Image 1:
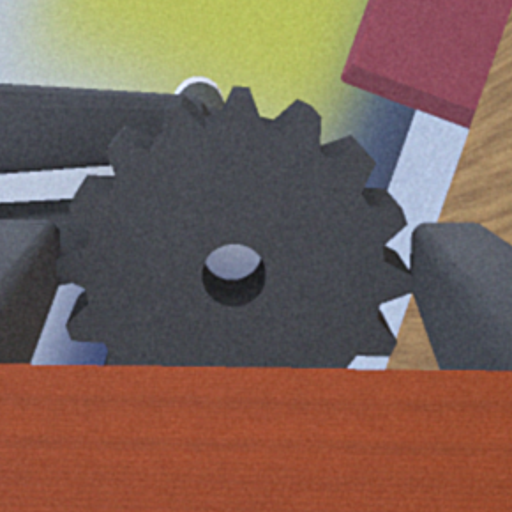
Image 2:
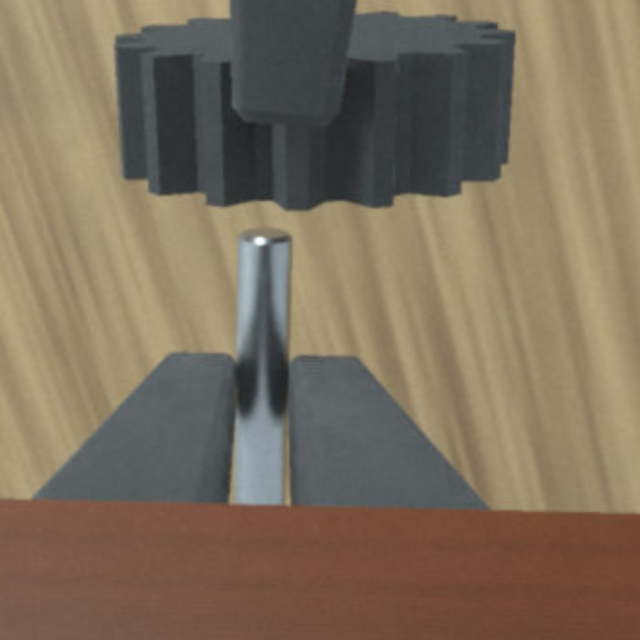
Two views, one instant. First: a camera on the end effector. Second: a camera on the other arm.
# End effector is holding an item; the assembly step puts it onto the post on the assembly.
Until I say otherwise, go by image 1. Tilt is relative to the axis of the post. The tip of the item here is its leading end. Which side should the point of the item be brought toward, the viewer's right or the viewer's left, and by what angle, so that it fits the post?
The viewer's left, 3°
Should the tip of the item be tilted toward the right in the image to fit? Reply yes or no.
no
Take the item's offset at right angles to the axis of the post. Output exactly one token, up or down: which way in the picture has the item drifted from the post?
down
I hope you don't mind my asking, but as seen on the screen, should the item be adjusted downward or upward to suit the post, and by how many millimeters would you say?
Upward, 4.2 mm
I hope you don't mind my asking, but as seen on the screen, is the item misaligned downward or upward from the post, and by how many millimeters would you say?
Downward, 4.2 mm
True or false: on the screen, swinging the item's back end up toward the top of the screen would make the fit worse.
True
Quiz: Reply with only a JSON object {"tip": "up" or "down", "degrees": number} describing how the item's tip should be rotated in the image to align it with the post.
{"tip": "up", "degrees": 2}
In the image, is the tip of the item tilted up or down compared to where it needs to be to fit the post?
down
